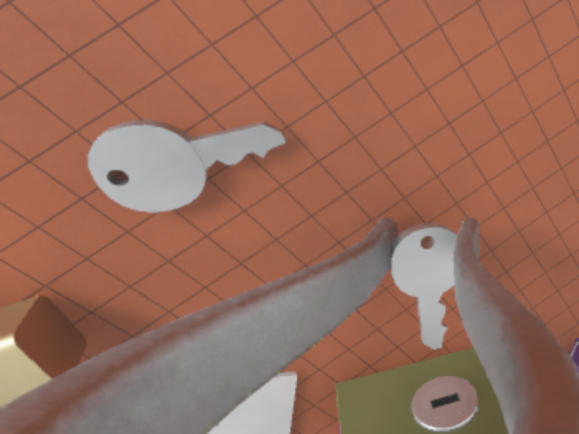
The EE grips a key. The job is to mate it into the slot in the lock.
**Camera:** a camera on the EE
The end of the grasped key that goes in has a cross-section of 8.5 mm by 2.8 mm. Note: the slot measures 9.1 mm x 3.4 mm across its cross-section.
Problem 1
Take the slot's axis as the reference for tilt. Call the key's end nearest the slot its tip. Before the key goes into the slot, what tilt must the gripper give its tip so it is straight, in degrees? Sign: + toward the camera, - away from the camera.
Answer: -9°

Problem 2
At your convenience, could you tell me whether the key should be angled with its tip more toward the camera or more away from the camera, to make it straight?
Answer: Away

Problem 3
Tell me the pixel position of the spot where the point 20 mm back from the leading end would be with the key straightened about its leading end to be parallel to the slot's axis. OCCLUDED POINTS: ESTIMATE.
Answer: (433, 294)

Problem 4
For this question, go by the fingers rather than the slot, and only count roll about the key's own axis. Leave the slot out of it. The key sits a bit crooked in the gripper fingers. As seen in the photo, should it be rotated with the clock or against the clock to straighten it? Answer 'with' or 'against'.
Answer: with

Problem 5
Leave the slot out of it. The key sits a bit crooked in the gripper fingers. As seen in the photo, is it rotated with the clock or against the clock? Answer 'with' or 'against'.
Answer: against

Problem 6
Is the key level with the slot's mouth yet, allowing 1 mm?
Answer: No

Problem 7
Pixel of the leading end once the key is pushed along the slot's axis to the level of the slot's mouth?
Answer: (440, 392)

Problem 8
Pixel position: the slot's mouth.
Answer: (445, 400)

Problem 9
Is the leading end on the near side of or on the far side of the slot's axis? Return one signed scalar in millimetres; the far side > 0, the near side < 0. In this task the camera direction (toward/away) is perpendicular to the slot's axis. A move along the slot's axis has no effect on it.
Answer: 3.8

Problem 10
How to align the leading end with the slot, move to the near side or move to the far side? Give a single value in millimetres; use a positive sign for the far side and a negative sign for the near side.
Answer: -3.8

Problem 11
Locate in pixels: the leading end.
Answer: (436, 345)

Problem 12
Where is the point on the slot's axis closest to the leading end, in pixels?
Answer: (442, 354)

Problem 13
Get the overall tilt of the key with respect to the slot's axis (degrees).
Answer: 9 degrees
